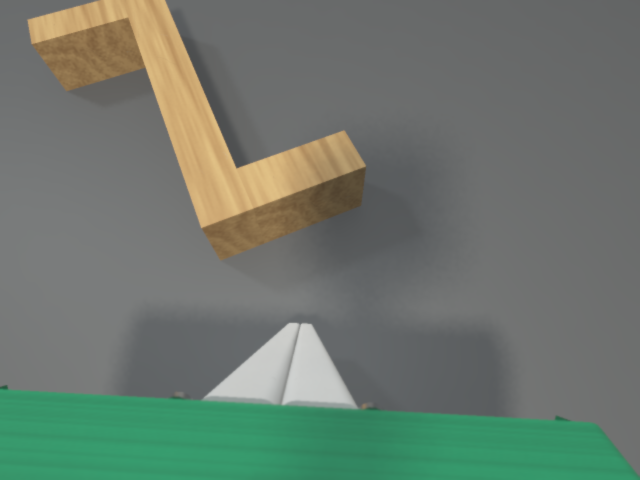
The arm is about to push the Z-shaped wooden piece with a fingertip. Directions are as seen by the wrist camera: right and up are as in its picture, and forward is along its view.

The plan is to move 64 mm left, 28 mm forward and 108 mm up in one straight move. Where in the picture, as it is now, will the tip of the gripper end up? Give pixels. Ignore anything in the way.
(129, 34)

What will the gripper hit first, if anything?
The Z-shaped wooden piece

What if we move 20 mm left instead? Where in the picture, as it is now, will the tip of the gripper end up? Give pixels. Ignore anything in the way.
(232, 346)
